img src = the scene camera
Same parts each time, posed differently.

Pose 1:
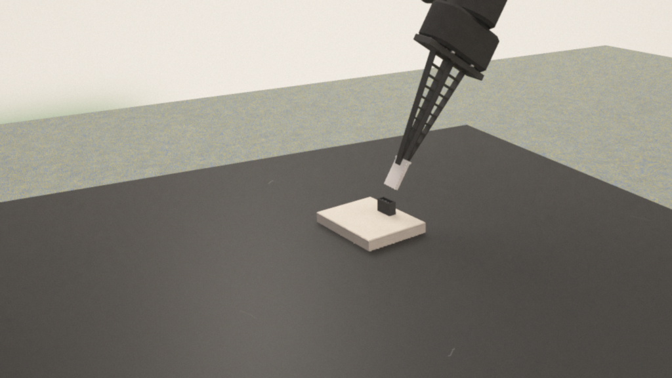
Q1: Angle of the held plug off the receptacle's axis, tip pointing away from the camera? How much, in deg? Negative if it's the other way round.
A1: -17
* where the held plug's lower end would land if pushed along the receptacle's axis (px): (390, 199)

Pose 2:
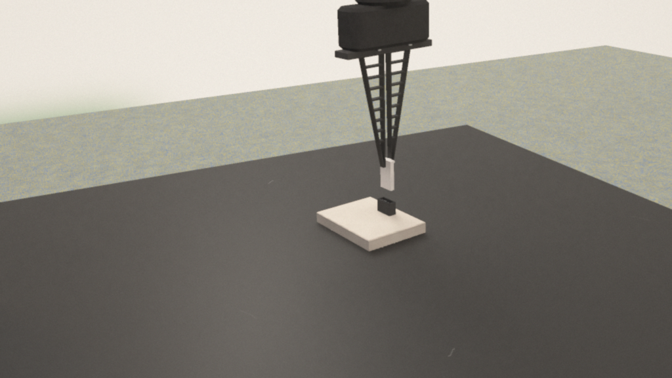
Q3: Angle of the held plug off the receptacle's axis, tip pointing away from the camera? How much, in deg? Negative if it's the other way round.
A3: 0
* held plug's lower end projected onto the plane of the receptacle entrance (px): (387, 198)

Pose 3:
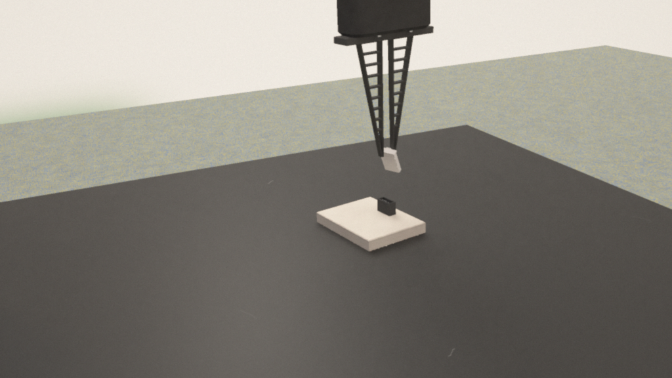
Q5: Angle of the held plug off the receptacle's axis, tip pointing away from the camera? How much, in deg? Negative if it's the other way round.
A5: +33
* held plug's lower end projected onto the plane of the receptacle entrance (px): (393, 195)

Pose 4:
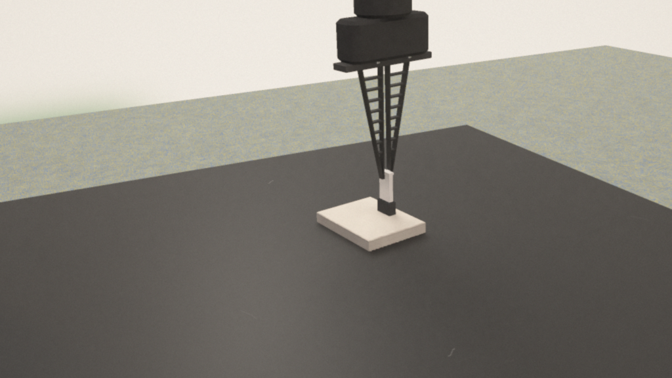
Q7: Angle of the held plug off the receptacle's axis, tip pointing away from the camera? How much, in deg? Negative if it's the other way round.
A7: 0
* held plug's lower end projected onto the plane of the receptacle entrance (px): (386, 200)

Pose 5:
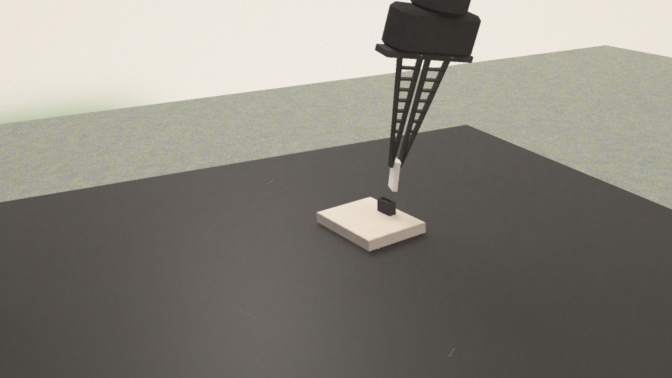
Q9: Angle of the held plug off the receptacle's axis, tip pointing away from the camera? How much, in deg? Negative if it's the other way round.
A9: +1
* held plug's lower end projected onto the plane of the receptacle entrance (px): (392, 198)
